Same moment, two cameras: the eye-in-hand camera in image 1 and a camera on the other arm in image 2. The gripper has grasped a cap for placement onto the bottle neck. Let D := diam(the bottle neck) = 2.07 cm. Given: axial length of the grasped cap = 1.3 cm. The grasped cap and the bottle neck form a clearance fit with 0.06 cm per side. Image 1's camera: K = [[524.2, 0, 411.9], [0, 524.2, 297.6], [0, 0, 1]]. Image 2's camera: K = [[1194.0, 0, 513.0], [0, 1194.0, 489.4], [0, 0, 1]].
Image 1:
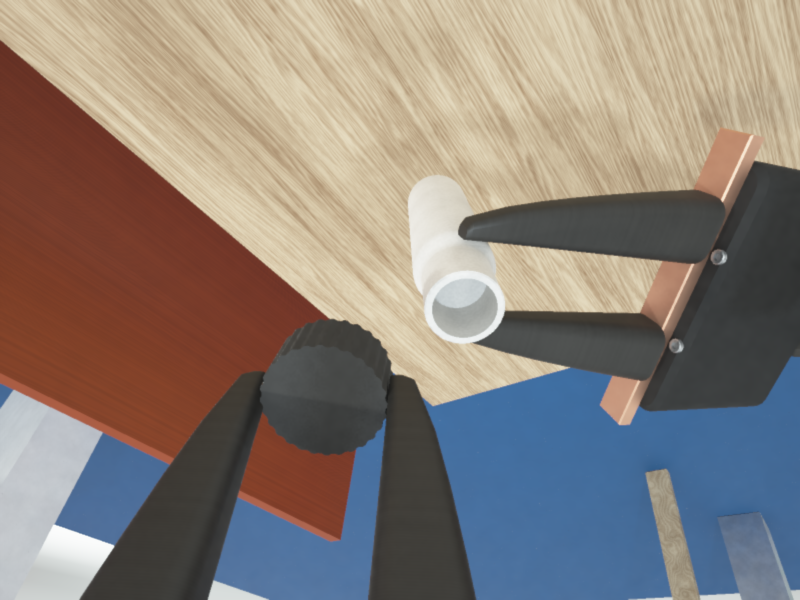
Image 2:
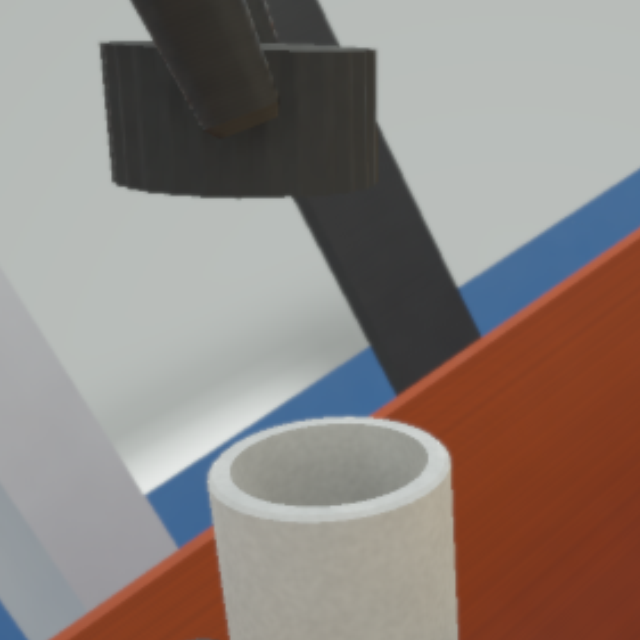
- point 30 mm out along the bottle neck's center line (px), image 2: (296, 99)
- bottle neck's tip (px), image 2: (329, 462)
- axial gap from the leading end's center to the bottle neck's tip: 17.8 mm
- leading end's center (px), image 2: (247, 180)
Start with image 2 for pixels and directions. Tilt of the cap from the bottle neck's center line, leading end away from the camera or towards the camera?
towards
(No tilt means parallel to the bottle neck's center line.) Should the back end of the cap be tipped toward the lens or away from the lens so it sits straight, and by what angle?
Toward the lens, 4°
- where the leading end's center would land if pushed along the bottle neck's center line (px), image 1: (342, 333)
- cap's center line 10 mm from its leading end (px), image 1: (326, 395)
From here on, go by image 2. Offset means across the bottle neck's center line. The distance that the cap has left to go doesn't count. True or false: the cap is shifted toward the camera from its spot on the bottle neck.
False
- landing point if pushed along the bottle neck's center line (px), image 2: (266, 345)
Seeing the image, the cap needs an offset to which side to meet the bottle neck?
The right
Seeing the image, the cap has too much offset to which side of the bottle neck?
The left
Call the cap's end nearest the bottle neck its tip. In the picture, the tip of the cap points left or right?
left
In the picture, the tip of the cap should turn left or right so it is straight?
right
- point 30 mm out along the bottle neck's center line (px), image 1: (482, 373)
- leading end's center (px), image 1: (335, 371)
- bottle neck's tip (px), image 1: (464, 308)
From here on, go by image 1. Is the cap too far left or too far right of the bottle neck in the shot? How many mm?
Left, 31.6 mm
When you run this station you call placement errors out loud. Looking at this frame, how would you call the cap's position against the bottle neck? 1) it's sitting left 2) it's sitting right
1
